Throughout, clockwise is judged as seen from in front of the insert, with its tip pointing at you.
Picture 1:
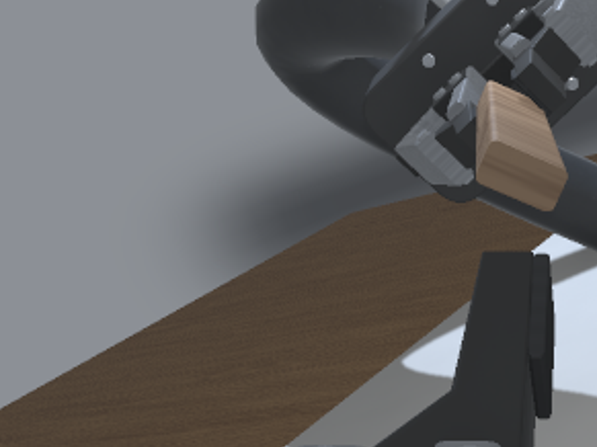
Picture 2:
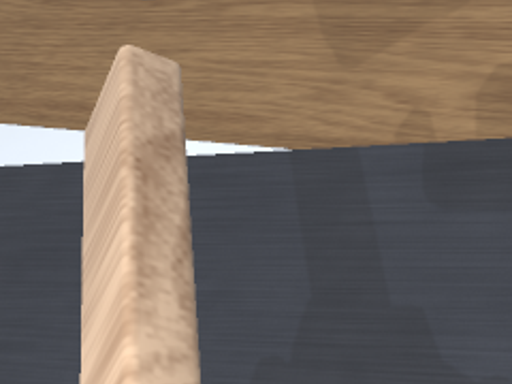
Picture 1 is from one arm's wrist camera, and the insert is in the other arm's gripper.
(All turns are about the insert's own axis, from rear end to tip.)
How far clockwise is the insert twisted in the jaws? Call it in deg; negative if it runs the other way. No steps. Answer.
-22

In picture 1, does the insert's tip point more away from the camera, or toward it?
toward

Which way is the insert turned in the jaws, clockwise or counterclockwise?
counterclockwise
